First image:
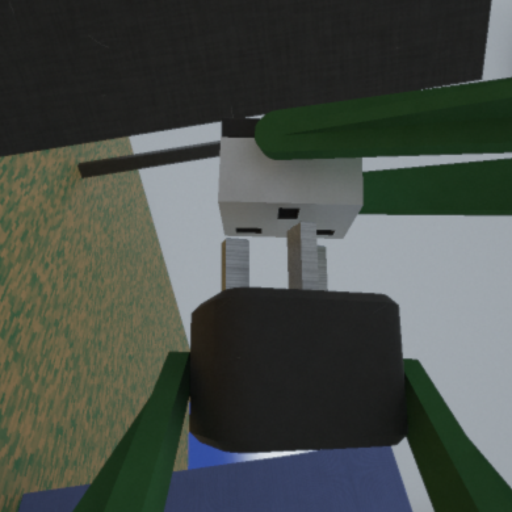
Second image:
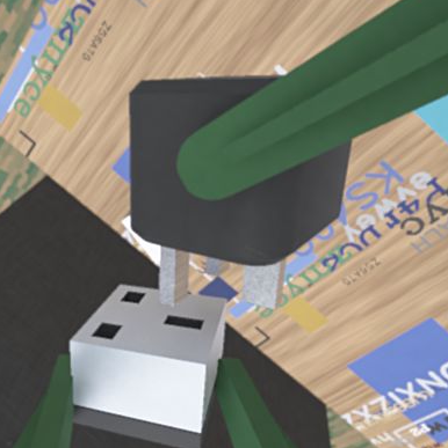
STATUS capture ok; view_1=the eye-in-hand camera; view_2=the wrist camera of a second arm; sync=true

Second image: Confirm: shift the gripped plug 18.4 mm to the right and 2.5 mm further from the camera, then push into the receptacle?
No. That move goes the wrong way. Tilt the gripped plug's rear end 2° further from the camera, pivoting on its leading end. Turn it 20° anticlockwise, as seen from its rear end. Shift the gripped plug 18.4 mm to the left and 2.5 mm further from the camera. Then slide it straight in.
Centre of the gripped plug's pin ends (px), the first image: (288, 233)
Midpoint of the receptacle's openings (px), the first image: (286, 222)
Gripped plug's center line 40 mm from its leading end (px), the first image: (293, 398)
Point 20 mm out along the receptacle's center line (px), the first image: (285, 290)
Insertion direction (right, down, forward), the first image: [0.03, -0.97, 0.23]
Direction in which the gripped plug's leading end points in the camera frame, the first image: [-0.01, -0.97, 0.22]
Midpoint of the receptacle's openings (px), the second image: (155, 317)
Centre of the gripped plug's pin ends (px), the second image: (231, 295)
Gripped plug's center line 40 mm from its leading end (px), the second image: (244, 125)
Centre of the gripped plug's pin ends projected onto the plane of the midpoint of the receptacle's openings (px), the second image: (228, 328)
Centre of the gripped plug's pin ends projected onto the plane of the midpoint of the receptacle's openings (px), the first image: (289, 199)
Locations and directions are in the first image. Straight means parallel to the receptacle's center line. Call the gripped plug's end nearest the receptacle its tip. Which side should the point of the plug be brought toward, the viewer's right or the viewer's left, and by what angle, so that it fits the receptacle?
The viewer's right, 2°
